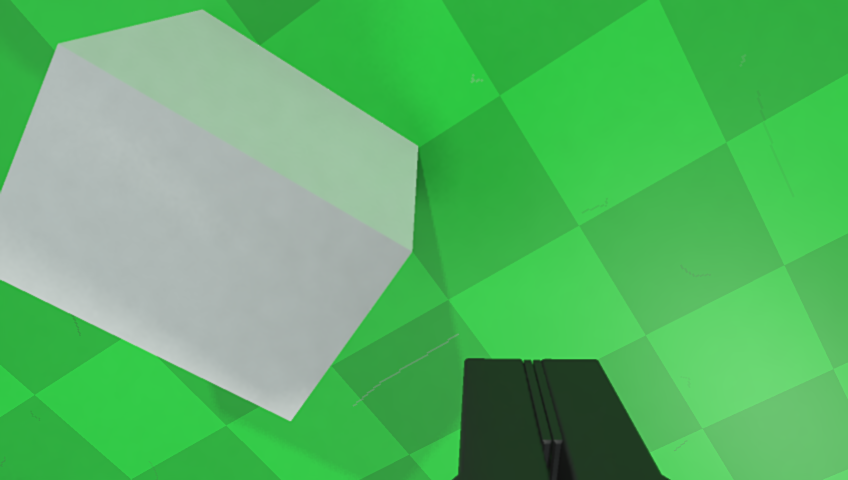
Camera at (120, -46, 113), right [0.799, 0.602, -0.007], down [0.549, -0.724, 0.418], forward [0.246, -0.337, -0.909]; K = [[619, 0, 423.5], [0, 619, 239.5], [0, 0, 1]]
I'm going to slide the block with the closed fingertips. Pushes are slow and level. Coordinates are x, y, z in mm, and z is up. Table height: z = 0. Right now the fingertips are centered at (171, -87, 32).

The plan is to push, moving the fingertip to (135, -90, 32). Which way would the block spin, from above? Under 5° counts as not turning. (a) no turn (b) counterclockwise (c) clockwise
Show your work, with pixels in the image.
The push goes from (529, 387) to (331, 277).
In the image, it goes mostly left.
The center of mass is at (241, 193). Projected to the push's height, it's at (223, 216).
The push's line passes through the center of mass.
Pushing left, through the center of mass, slides it with almost no turn.
Answer: a
